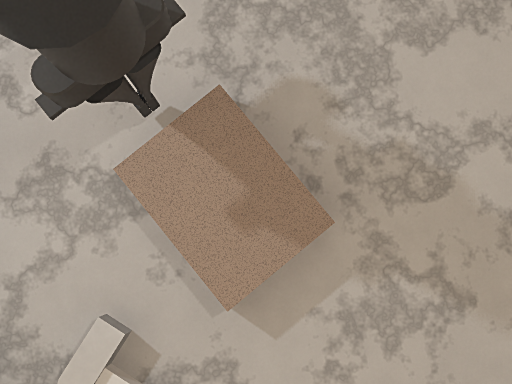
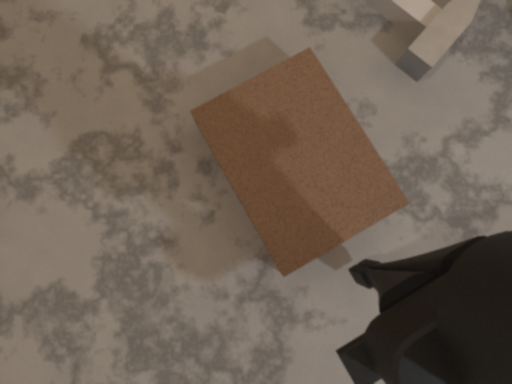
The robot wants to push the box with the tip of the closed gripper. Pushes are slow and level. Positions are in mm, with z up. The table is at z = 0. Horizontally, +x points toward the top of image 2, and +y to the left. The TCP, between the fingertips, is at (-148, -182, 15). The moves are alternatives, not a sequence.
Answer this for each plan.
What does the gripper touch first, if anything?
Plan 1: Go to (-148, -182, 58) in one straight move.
Nothing
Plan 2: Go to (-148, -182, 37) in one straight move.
Nothing
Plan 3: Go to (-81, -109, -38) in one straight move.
The box
